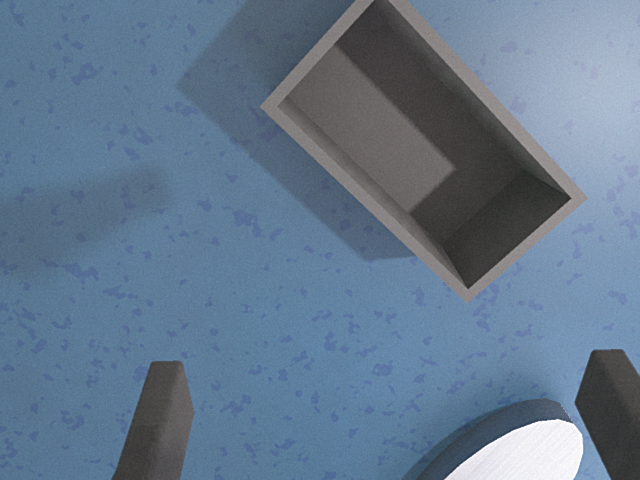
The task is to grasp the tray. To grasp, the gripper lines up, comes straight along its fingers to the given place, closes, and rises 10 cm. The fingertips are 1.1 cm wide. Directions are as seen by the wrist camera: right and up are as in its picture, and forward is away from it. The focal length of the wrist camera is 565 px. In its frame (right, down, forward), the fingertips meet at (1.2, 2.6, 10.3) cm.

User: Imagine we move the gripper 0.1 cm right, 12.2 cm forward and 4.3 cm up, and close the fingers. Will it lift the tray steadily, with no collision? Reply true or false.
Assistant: true

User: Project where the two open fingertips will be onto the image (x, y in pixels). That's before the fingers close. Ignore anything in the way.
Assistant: (262, 200) and (441, 195)

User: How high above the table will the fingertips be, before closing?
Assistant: 2.1 cm

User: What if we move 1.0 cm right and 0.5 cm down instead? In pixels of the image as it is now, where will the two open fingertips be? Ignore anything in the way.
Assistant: (247, 412) and (639, 402)
